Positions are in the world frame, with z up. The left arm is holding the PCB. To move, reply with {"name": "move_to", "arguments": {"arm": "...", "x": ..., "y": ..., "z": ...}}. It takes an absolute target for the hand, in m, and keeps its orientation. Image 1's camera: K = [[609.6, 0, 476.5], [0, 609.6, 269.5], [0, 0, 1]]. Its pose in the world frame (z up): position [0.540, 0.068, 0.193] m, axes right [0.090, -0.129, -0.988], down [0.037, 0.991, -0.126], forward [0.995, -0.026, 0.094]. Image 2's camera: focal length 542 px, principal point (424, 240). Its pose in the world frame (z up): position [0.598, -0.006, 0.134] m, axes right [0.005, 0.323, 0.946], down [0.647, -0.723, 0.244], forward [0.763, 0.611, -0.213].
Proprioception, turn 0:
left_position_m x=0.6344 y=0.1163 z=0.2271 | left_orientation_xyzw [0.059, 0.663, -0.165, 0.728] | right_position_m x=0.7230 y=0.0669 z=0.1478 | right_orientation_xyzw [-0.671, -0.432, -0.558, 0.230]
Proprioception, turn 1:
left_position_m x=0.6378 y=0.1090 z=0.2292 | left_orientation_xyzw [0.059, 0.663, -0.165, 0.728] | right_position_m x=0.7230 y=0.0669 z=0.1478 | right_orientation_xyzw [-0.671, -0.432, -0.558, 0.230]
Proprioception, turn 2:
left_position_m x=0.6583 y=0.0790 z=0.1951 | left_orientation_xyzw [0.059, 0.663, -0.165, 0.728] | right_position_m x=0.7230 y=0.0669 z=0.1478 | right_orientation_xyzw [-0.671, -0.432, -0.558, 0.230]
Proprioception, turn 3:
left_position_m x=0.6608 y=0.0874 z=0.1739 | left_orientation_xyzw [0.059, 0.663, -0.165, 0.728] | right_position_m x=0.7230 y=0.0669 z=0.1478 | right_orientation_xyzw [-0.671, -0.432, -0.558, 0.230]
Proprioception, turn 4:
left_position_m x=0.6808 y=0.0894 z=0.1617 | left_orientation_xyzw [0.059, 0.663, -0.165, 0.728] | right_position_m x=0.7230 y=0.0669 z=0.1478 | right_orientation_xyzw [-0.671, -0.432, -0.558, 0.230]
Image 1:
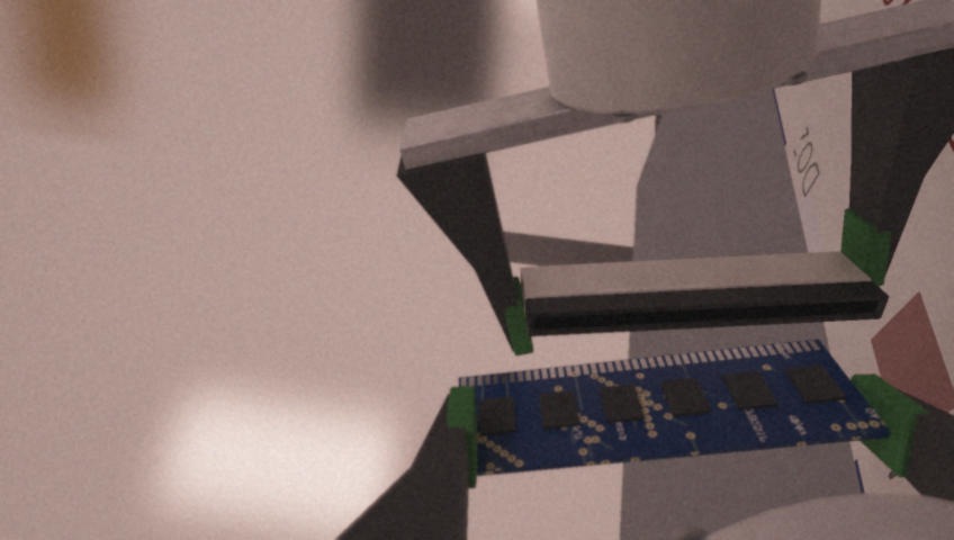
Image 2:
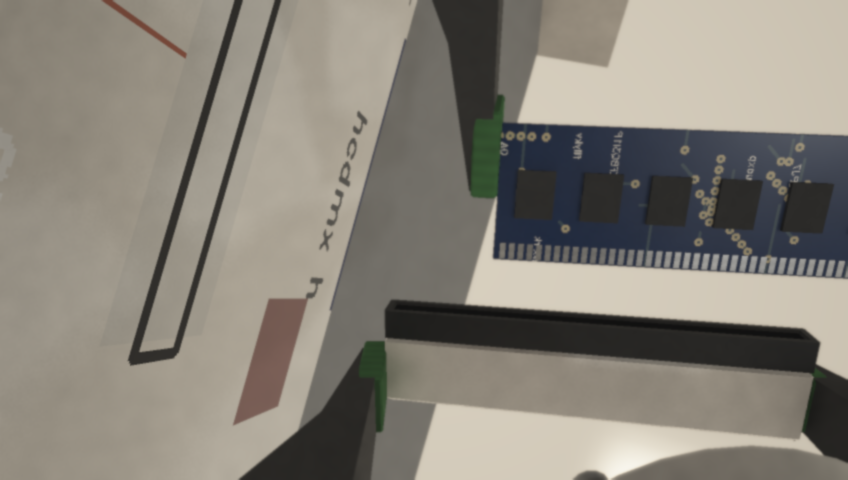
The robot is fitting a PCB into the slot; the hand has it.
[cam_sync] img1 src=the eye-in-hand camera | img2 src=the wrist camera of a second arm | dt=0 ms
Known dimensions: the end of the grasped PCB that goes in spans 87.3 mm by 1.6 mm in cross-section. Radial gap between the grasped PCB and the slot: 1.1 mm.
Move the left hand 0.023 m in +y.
{"name": "move_to", "arguments": {"arm": "left", "x": 0.6808, "y": 0.1124, "z": 0.1617}}
